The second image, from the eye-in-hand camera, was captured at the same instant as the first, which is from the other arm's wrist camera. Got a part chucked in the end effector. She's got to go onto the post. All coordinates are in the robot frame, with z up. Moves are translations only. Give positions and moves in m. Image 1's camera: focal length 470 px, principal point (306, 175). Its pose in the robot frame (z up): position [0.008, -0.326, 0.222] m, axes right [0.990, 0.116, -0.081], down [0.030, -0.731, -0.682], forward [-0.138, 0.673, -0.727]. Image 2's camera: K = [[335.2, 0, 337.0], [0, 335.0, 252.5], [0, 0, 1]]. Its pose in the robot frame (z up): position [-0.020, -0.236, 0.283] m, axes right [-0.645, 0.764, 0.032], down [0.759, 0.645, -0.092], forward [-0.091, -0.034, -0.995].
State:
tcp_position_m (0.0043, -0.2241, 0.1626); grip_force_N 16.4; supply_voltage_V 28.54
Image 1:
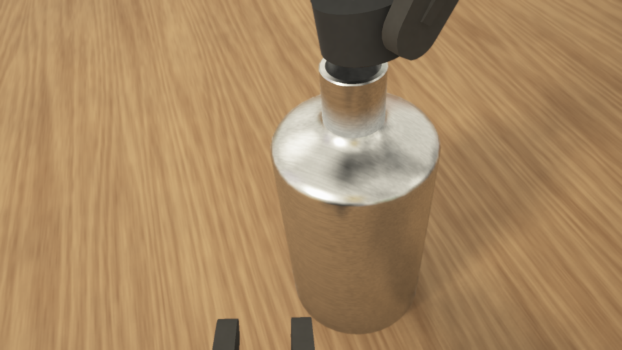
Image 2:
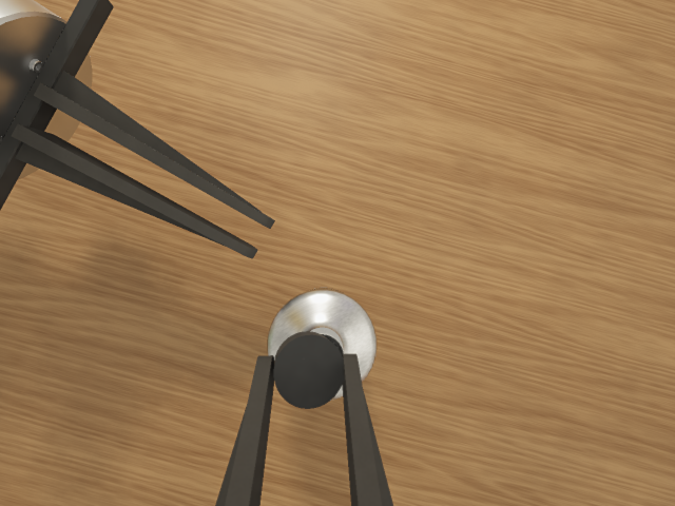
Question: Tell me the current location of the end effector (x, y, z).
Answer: (0.0043, -0.2241, 0.1626)

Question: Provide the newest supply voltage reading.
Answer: 28.54 V
